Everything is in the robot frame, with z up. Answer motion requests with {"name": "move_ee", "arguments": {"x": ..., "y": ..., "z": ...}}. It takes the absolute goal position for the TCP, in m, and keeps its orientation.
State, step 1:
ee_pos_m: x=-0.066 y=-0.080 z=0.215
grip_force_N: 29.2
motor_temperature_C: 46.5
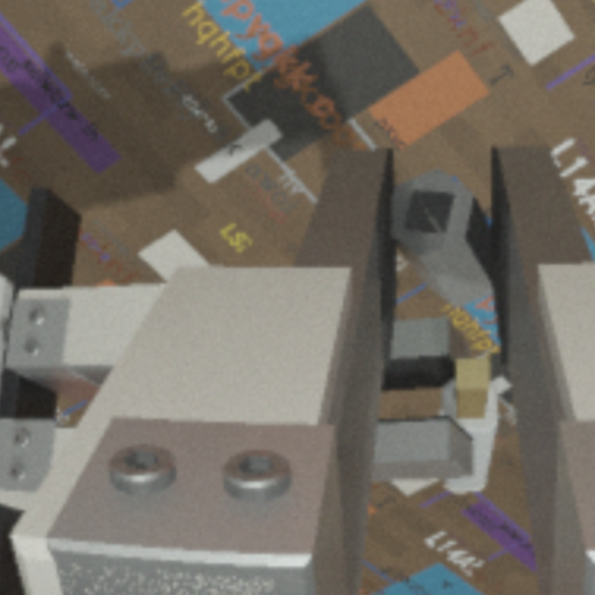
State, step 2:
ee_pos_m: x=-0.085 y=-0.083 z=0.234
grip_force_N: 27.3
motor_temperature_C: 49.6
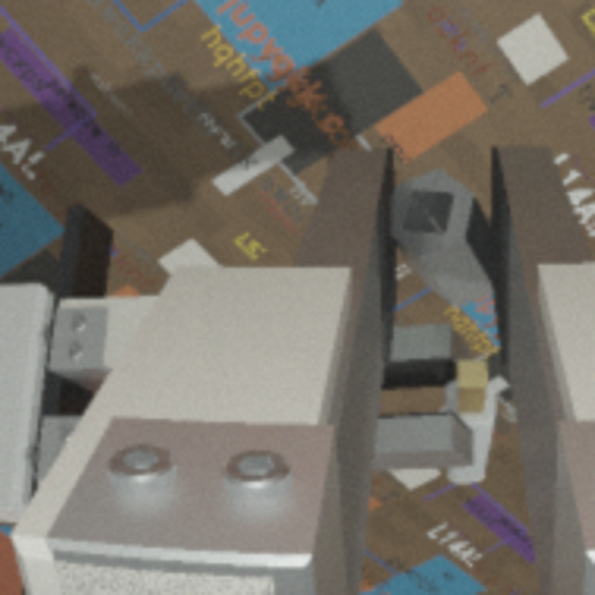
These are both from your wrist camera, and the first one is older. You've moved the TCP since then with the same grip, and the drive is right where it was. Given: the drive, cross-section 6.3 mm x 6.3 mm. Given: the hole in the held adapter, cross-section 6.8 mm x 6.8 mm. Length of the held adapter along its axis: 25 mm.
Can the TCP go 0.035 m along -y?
{"name": "move_ee", "arguments": {"x": -0.085, "y": -0.118, "z": 0.234}}

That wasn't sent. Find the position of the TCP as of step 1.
x=-0.066 y=-0.080 z=0.215
